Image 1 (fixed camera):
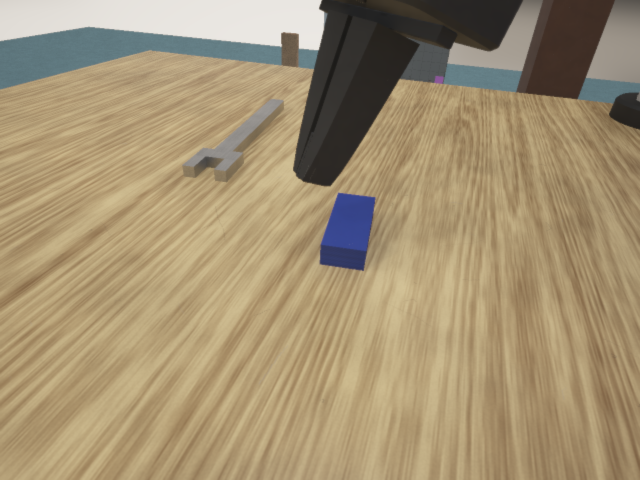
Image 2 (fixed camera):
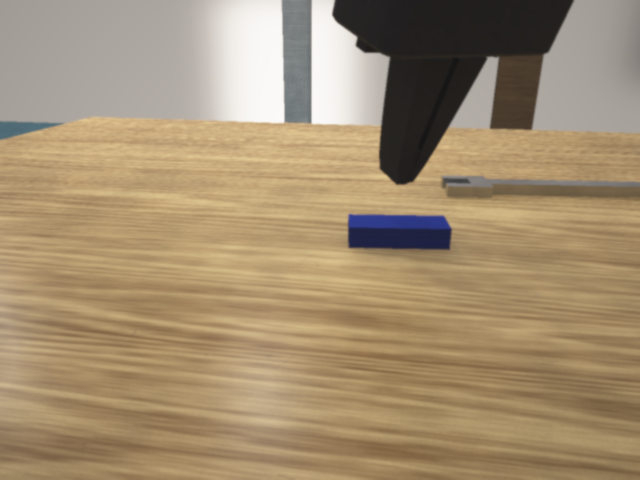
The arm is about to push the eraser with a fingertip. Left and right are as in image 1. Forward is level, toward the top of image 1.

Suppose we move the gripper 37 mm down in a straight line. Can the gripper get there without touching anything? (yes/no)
no
